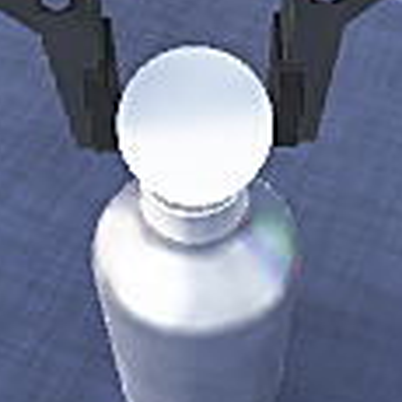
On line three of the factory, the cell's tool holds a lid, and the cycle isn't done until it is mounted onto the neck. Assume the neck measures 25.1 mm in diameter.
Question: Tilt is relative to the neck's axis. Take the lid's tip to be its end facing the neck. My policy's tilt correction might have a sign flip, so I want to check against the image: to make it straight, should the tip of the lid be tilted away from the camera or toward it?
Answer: The tip should be tilted toward the camera.
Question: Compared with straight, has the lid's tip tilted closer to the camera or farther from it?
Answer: Farther from the camera.
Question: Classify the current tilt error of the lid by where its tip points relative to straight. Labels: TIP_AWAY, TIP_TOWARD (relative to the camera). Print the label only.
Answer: TIP_AWAY
